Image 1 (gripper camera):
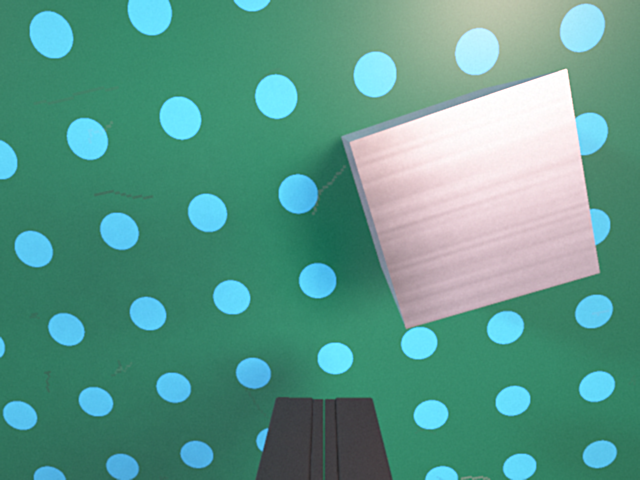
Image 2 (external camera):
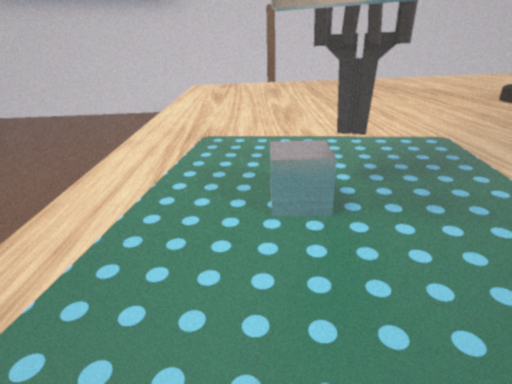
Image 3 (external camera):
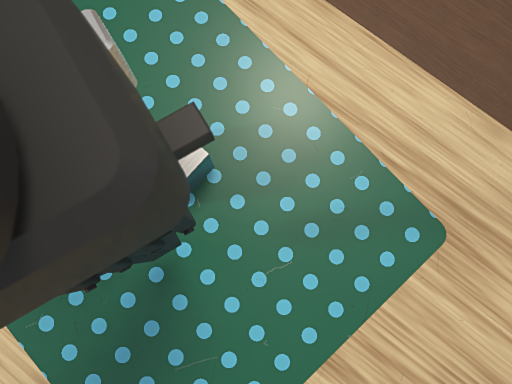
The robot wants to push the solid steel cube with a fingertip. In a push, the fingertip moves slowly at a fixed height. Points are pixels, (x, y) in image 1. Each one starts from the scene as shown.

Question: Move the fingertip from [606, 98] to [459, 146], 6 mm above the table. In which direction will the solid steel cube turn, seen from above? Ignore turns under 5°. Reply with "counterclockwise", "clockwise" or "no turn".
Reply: counterclockwise

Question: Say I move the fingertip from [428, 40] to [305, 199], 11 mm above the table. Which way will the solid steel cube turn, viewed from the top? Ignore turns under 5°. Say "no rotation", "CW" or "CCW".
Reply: CCW
